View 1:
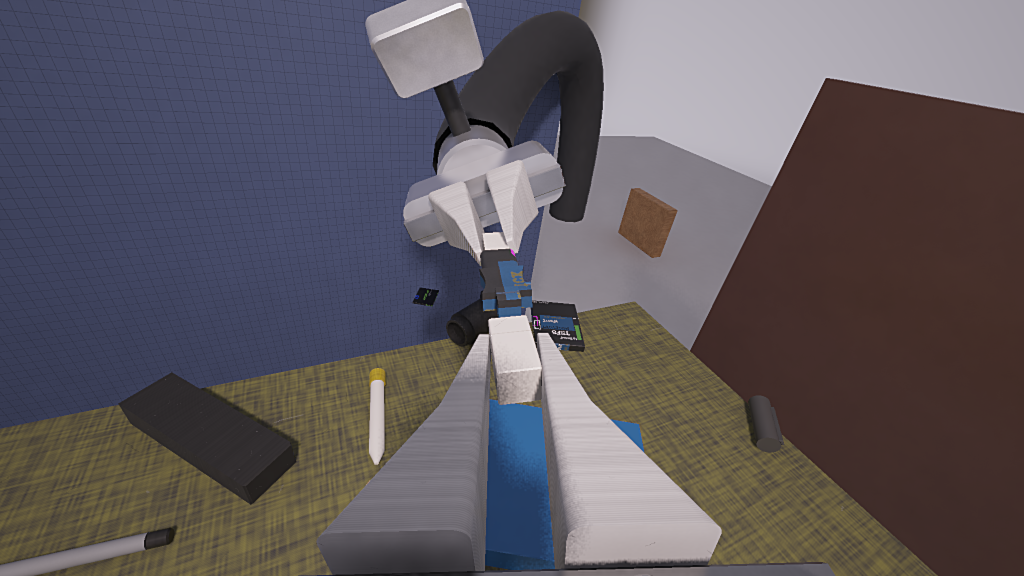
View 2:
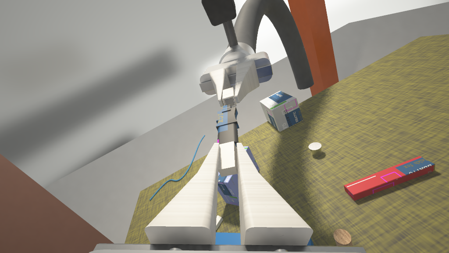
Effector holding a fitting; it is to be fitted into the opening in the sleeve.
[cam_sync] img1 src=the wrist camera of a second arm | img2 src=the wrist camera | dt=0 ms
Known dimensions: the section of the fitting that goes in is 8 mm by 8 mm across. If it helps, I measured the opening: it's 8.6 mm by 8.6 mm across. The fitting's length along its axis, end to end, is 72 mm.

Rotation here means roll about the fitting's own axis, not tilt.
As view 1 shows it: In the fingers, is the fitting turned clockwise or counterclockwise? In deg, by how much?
Clockwise, 17°
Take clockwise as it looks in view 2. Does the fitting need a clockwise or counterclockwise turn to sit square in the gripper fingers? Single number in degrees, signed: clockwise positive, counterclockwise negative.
17
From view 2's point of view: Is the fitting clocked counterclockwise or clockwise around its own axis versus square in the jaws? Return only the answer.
Counterclockwise
